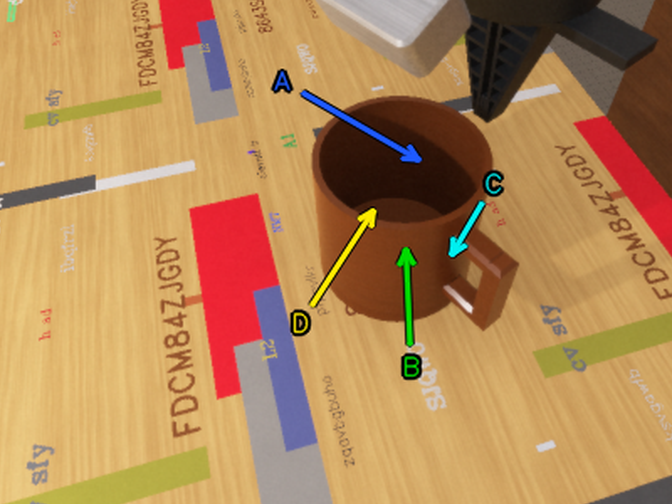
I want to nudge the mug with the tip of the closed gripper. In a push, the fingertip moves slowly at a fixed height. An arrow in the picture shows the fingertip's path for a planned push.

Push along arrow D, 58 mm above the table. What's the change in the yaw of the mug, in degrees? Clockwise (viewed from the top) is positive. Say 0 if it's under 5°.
17
